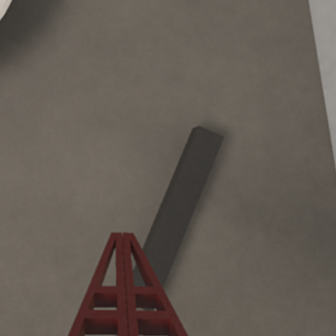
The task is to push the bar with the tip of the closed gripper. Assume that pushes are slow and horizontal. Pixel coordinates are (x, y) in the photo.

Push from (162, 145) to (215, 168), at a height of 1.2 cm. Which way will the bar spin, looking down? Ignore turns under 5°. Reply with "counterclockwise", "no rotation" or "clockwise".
clockwise
